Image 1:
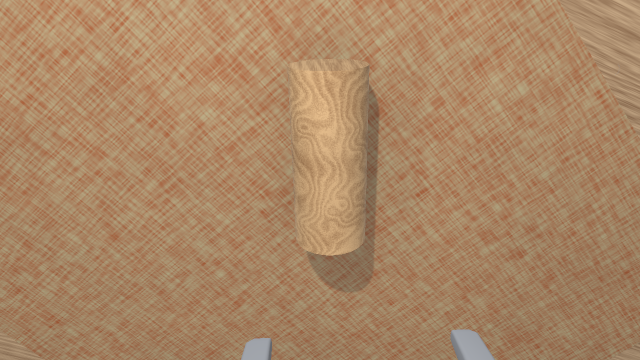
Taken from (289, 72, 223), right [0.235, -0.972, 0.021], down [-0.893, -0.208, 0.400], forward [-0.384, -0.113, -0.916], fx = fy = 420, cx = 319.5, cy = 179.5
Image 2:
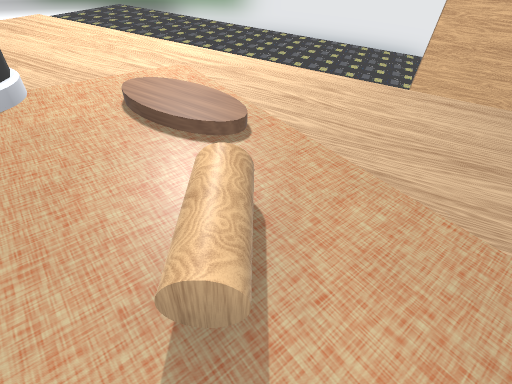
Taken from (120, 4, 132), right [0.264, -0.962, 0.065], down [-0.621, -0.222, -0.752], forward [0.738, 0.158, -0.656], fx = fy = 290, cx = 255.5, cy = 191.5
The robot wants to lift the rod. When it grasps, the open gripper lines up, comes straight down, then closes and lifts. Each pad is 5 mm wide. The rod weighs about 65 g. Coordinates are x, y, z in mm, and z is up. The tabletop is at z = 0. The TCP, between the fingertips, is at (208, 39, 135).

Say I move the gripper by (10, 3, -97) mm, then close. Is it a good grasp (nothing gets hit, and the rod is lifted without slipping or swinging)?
No.
